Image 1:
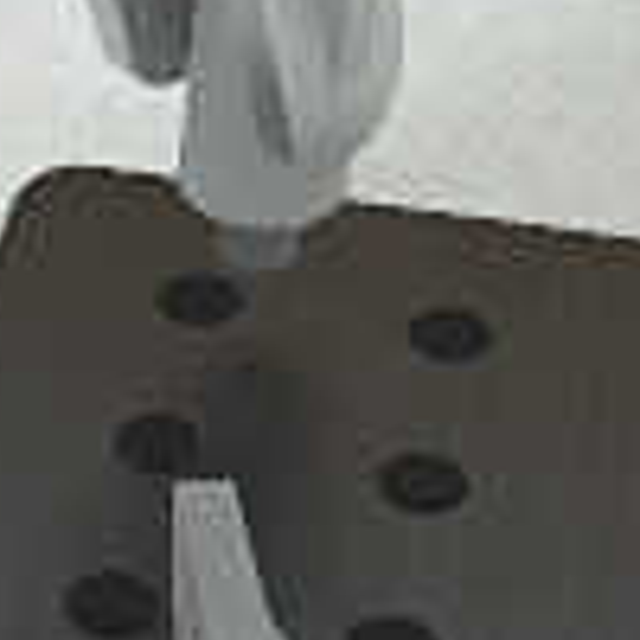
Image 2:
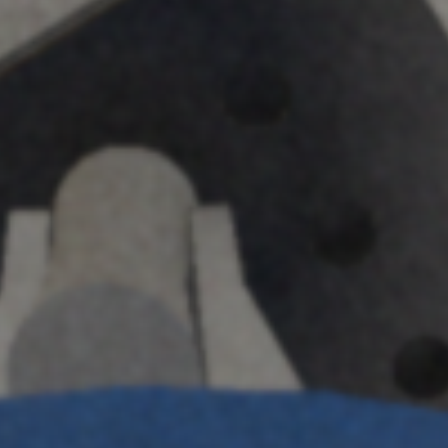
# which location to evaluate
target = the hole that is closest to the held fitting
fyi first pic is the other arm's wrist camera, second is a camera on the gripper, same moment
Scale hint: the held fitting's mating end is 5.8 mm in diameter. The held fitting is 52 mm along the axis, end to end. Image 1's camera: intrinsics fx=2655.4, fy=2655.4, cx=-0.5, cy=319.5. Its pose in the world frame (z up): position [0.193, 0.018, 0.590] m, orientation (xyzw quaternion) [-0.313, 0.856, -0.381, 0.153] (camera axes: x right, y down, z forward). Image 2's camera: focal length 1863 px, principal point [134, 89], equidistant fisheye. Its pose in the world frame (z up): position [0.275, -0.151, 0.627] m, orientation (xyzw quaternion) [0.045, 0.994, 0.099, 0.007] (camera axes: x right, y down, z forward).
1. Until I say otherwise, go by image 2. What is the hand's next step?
Swing the held fitting's back end 2.1° toward the bottom of the picture, pivoting on its tip. Move the held fitting 4.2 mm to the left and 1.6 mm toward the bottom of the picture. Then push it straight in.
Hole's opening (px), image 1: [200, 296]
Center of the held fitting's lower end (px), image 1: [258, 249]
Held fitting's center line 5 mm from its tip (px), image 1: [262, 195]
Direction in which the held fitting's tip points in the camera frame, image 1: [0.01, 0.78, 0.63]
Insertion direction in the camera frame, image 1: [0.02, 0.75, 0.66]
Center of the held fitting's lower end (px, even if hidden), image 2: [128, 200]
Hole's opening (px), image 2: [84, 199]
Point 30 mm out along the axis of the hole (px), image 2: [72, 295]
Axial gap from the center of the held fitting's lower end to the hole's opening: 6.2 mm
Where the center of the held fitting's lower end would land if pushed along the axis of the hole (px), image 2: [128, 183]
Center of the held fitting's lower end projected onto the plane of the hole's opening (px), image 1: [255, 312]
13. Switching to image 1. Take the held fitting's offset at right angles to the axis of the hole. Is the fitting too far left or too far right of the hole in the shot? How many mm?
Right, 4.3 mm
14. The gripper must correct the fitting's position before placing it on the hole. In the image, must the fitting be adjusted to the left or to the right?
To the left
